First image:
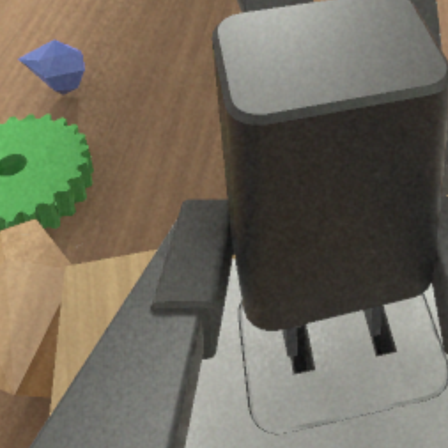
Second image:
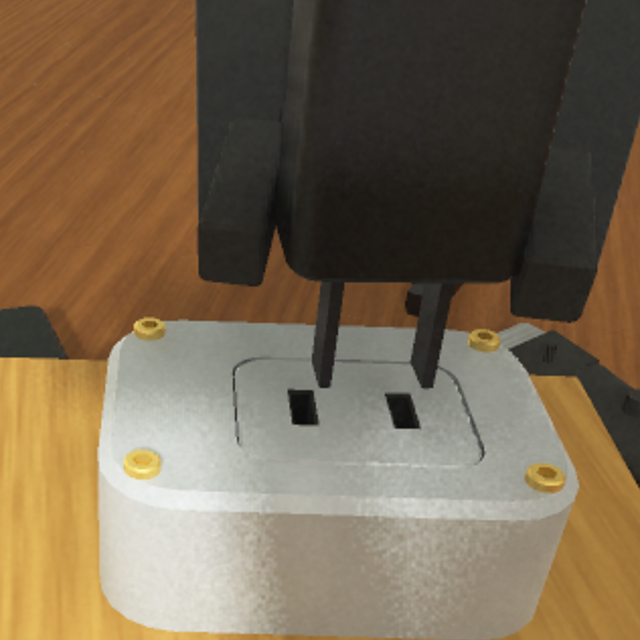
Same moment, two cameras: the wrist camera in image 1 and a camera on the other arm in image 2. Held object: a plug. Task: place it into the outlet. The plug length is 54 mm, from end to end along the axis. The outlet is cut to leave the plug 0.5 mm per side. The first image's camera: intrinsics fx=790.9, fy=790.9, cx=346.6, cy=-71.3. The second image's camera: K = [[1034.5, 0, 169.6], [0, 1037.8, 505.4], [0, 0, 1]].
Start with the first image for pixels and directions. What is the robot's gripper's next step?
Roll the plug 2° clockwise, as seen from its upper end. Move the plug 1.6 mm right and 1.1 mm to the far side. Then guide it straight in.

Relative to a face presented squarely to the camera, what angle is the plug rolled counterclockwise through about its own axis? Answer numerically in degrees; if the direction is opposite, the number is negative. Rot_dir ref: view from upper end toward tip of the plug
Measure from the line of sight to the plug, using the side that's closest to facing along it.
+14

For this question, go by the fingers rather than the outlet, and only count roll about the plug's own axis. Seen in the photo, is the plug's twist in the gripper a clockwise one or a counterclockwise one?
It's a counterclockwise twist.

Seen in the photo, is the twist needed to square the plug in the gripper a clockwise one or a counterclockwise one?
It's a clockwise twist.
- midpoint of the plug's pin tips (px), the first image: [329, 327]
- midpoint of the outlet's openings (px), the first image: [340, 338]
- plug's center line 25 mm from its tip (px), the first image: [329, 215]
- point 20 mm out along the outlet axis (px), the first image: [338, 251]
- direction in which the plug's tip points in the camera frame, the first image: [-0.01, 0.86, 0.50]
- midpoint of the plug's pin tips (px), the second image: [370, 377]
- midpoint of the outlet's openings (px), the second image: [352, 408]
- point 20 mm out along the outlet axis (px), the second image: [377, 263]
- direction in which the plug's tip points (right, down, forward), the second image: [-0.02, 0.80, 0.60]
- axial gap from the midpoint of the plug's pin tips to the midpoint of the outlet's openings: 4.3 mm
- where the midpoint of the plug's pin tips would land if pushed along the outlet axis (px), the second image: [365, 405]
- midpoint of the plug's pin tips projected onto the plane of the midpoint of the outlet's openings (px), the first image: [330, 345]

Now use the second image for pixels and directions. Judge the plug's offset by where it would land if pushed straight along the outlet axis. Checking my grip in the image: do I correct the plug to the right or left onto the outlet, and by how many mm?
Left, 1.5 mm

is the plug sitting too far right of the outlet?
yes
